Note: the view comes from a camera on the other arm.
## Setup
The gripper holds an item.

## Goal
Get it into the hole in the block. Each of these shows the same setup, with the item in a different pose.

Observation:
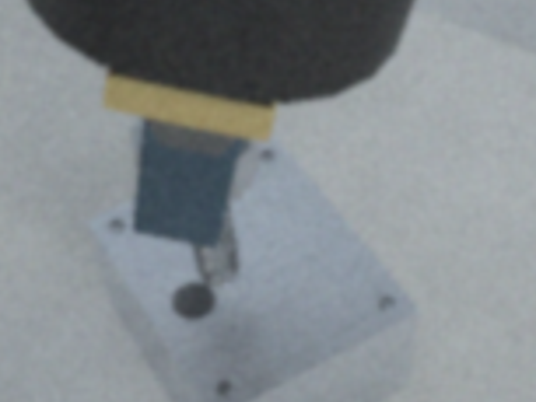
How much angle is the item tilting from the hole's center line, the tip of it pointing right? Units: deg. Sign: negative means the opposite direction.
2
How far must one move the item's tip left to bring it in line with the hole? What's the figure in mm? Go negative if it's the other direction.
6.5
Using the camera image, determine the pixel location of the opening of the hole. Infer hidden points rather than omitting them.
(193, 300)
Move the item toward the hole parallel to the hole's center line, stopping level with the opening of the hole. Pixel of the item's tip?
(222, 299)

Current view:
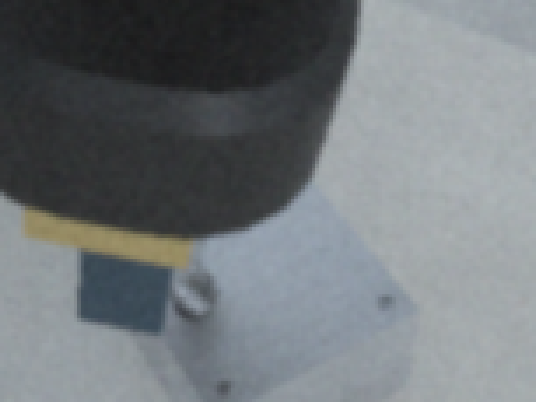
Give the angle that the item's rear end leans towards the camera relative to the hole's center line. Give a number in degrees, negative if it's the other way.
14
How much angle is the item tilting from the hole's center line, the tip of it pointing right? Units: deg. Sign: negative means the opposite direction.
14
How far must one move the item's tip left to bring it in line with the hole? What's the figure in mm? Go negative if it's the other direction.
1.6
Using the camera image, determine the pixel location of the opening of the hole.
(193, 300)
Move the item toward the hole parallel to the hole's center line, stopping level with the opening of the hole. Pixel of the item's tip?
(200, 300)

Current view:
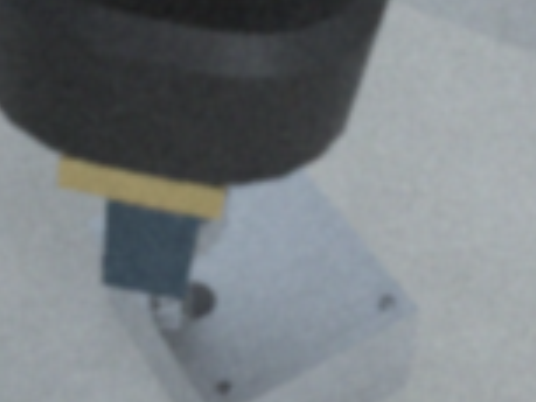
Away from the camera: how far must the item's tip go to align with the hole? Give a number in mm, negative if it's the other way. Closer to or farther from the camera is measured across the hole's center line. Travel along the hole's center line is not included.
3.8
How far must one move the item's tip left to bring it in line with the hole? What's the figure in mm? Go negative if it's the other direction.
-5.9
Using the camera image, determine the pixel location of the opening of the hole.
(193, 300)
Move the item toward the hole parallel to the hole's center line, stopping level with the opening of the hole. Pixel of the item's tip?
(170, 318)

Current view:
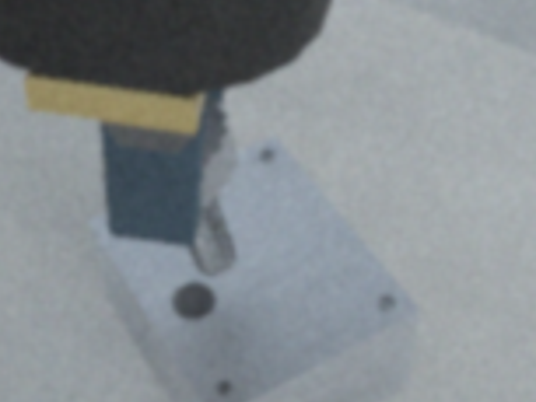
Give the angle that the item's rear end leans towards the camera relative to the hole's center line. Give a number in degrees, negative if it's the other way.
3
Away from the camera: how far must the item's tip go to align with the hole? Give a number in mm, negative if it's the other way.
-1.7
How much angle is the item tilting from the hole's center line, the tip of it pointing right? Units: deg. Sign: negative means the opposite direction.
9
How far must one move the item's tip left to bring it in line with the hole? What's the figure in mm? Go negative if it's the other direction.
6.2
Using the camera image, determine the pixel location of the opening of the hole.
(193, 300)
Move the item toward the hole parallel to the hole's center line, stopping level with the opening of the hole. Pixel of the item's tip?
(219, 290)

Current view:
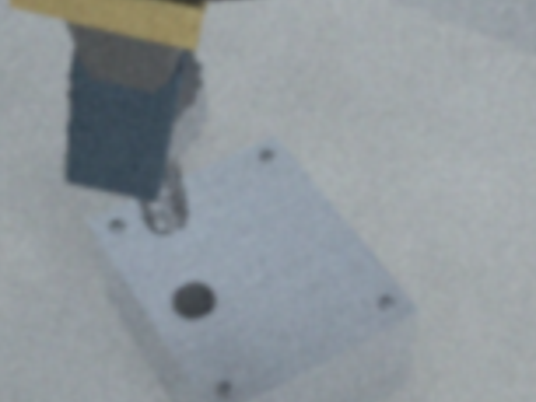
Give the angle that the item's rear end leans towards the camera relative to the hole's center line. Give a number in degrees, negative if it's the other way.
6
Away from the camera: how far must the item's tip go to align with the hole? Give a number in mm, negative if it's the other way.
-2.2
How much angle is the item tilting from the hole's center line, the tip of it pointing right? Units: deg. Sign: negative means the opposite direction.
2
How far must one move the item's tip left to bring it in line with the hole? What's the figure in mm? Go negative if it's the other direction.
-3.0
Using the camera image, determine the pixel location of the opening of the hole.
(193, 300)
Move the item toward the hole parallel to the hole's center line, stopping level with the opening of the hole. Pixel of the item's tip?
(179, 294)

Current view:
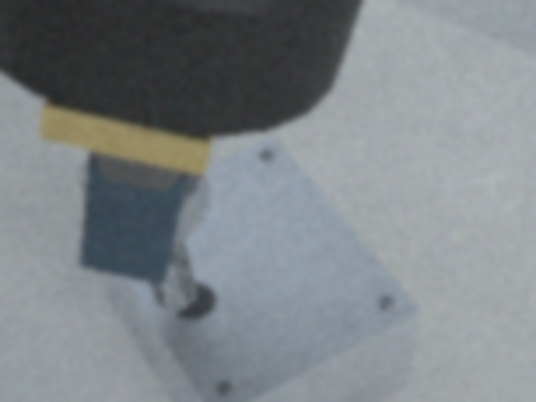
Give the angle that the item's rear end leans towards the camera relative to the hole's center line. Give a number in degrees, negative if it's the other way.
3
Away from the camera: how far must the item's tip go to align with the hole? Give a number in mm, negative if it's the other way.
1.8
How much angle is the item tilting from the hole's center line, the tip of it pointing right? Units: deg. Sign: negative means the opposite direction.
3
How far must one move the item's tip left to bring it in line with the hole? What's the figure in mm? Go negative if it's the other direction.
-4.0
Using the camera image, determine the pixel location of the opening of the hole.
(193, 300)
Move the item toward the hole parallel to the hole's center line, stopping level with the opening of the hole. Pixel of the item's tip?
(177, 309)

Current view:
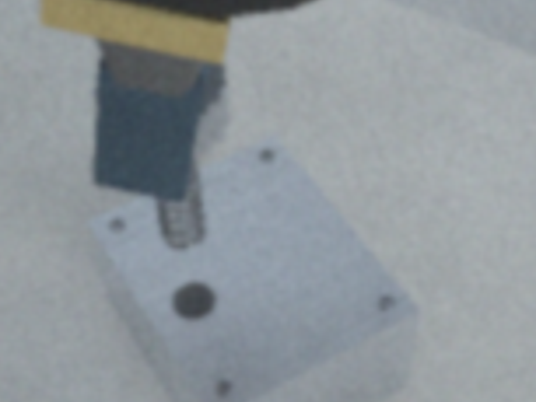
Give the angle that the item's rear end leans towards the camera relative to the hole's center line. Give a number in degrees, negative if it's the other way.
0
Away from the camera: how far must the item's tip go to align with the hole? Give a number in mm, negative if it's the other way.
0.0
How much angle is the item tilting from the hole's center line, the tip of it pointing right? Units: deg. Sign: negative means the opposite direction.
0
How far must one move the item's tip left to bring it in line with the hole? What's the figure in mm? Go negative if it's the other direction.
0.0
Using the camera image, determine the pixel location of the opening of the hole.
(193, 300)
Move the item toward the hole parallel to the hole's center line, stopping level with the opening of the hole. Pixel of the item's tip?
(193, 300)

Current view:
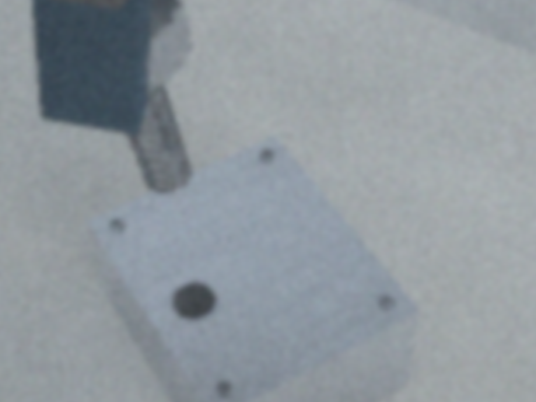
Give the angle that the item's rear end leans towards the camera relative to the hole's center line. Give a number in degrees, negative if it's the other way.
1
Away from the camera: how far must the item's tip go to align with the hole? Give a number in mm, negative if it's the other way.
-1.2
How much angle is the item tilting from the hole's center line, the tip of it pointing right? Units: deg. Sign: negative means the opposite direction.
7
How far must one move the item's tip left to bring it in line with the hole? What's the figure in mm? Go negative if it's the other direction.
-1.2
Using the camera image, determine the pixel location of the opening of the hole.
(193, 300)
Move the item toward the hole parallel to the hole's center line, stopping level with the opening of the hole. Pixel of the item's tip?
(187, 297)
